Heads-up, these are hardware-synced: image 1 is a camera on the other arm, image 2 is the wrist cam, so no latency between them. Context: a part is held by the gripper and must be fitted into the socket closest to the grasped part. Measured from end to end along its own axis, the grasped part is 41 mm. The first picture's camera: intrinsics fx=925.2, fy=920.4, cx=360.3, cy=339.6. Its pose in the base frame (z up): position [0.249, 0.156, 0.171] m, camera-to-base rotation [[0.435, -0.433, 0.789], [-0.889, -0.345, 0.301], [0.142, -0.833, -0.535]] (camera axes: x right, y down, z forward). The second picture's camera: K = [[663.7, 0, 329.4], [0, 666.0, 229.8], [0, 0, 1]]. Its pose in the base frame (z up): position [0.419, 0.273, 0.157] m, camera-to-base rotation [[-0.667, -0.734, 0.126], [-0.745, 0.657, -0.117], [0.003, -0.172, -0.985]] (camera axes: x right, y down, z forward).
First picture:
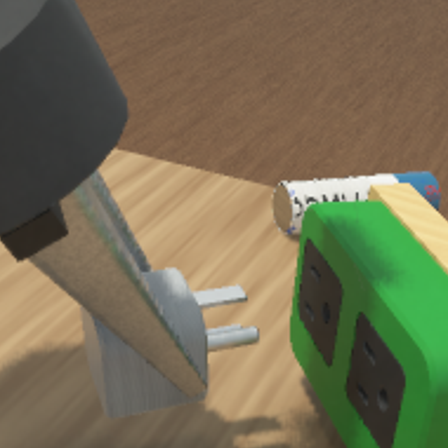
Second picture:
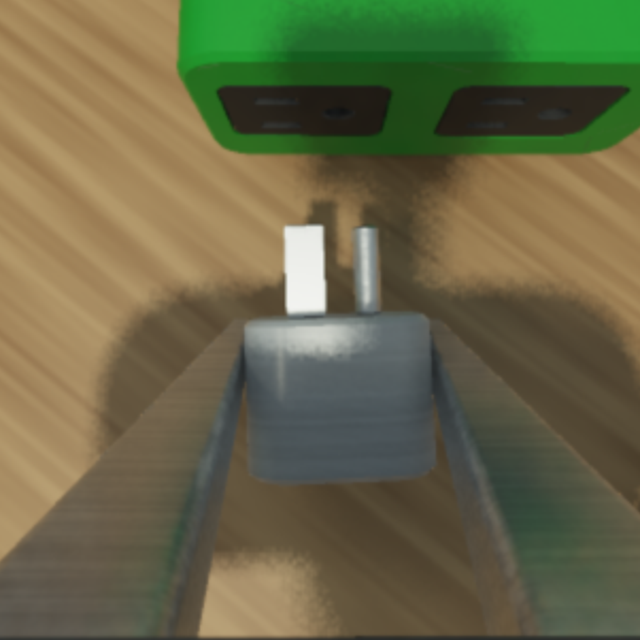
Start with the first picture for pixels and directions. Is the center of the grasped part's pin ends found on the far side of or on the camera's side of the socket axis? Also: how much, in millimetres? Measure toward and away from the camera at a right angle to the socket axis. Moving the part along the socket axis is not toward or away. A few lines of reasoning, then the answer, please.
The first picture: tip at (250, 322), socket at (318, 301)
The second picture: tip at (332, 227), socket at (306, 113)
Let g be the gap along the axis, d the offset away from the first picture's camera, and s the offset downward in the first picture
s ≈ 4.2 mm
In the first picture it looks 18.6 mm out along the axis: 0.94 g + 0.35 d = 18.6
In the second picture it looks 4.9 mm across the axis (right is positive): -0.82 d + 0.57 s = 4.9
Solving: g = 20.9 mm, d = -3.1 mm
Answer: 3.1 mm to the camera's side
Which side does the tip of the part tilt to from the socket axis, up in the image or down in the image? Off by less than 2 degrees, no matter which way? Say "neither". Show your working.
Tip at (250, 322)
30 mm back along its center line: (138, 342)
If it were straight, that would be at (136, 332)
The difference has a component of 10.0 px down in the image
At about 3.9 px/mm, that's 10.0 / 3.9 = 2.6 mm
Its tail end leans asin(2.6 / 30) = 5° that way, so its tip points up in the image
Answer: Up
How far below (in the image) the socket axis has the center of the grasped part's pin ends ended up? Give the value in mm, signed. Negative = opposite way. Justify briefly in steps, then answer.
Tip at (250, 322), socket at (318, 301)
Gap along the axis ≈ 21.0 mm
Pushed straight in, it lands at (323, 316)
Its miss has a component of 15.1 px down in the image
Scale that way ≈ 3.58 px/mm
Offset = 15.1 / 3.58 = 4.2 mm
Answer: 4.2
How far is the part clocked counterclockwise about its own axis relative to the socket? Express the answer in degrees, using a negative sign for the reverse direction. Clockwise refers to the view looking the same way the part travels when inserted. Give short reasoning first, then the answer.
Across its tip, its midline runs from (250, 344) to (250, 300)
Matched to the socket, that would run from (250, 344) to (250, 300)
So it's rolled about 0°
Answer: 0
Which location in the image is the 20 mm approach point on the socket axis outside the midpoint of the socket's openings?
(249, 307)
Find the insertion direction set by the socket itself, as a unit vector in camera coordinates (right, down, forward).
[0.92, -0.09, 0.39]
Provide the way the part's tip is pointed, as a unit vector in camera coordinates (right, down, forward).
[0.91, -0.18, 0.37]
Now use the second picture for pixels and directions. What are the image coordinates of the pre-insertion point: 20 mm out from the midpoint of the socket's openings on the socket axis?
(305, 220)
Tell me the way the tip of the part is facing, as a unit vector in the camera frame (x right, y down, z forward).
[-0.04, -0.99, 0.09]
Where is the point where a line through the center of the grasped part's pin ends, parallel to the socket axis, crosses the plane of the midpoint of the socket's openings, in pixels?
(332, 117)
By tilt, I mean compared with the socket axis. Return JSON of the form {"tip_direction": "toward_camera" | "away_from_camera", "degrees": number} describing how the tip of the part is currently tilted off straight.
{"tip_direction": "toward_camera", "degrees": 4}
